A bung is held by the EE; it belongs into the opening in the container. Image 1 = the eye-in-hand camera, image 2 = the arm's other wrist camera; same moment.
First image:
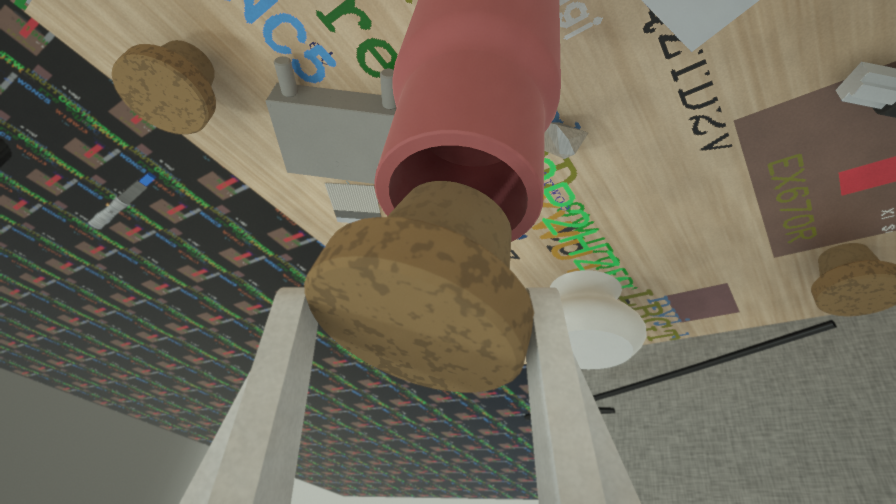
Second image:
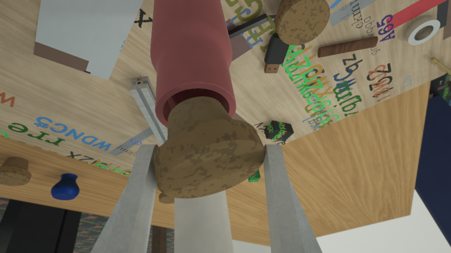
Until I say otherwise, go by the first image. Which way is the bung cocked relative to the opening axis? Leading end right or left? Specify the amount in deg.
right, 10.5 degrees

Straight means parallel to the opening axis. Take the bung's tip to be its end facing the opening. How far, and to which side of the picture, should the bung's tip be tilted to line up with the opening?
10.5° to the left

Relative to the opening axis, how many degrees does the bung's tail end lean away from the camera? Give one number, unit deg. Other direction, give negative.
-0.2

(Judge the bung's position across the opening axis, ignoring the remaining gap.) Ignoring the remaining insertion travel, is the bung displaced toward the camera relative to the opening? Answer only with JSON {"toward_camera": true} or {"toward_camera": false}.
{"toward_camera": false}

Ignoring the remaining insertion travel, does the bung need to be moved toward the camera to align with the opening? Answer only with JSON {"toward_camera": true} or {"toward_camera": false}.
{"toward_camera": true}
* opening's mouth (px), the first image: (457, 200)
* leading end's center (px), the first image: (456, 224)
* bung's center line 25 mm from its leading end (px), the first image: (408, 336)
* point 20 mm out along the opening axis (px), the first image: (442, 287)
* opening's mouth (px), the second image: (196, 112)
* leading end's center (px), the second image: (196, 116)
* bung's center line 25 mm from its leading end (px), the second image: (214, 174)
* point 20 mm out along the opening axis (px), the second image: (200, 155)
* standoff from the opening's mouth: 4.0 mm
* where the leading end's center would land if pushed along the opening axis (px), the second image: (195, 108)
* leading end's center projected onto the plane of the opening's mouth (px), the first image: (458, 209)
